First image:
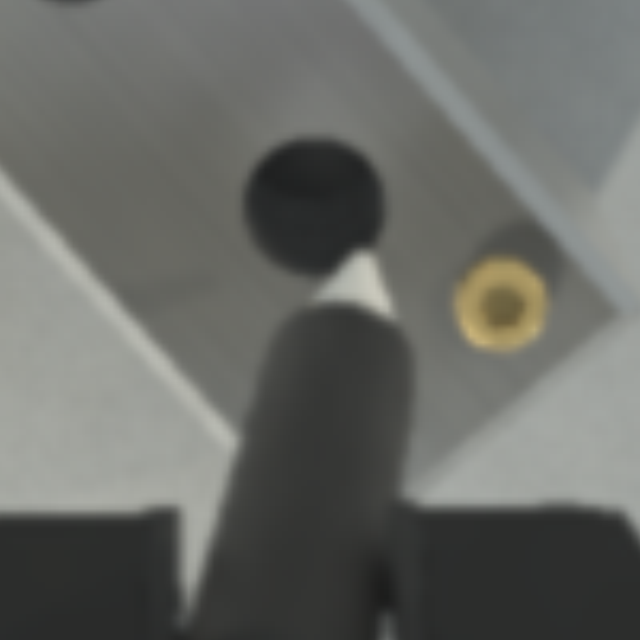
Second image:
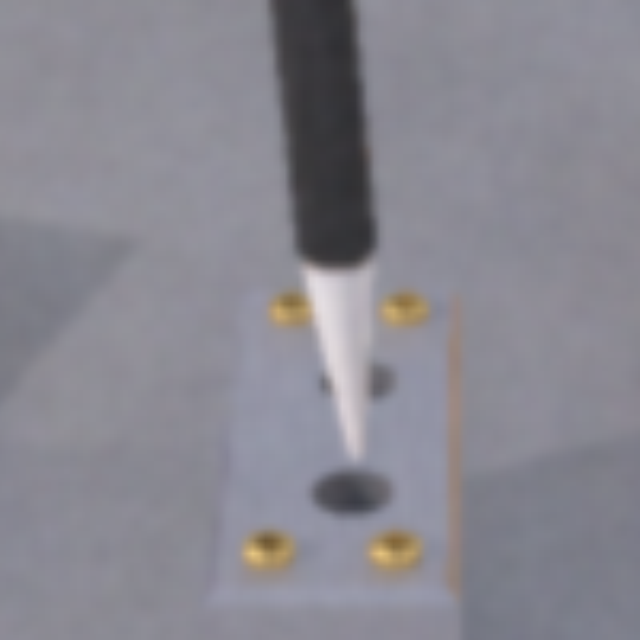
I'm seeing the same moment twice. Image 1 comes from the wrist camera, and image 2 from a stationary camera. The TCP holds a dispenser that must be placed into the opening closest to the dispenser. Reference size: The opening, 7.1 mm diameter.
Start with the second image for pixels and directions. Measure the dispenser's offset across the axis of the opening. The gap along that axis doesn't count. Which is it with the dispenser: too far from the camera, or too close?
Too close to the camera, 3 mm.
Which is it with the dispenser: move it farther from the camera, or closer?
Move it farther from the camera, 3 mm.
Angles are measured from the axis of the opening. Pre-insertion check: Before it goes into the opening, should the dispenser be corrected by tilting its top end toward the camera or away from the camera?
Its top end should be tilted 3° toward the camera.
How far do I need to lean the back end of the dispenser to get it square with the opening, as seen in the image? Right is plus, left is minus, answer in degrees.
4°
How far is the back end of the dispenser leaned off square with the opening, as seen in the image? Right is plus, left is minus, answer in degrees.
-4°
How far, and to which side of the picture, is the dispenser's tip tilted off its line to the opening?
4° to the right
